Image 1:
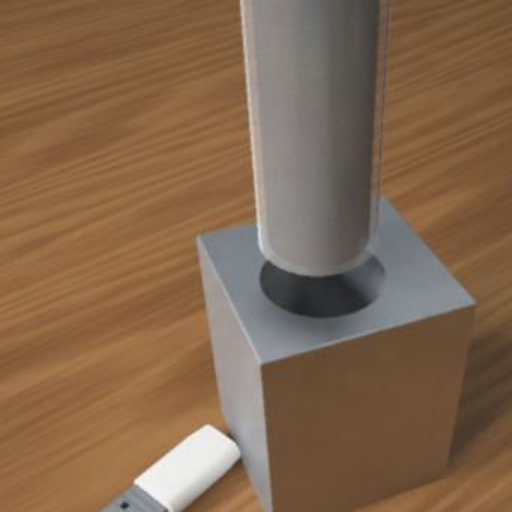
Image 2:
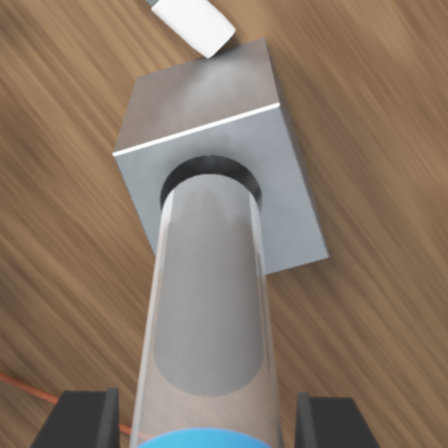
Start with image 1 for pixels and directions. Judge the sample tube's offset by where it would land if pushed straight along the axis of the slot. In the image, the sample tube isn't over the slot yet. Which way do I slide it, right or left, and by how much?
Right, 0.9 mm
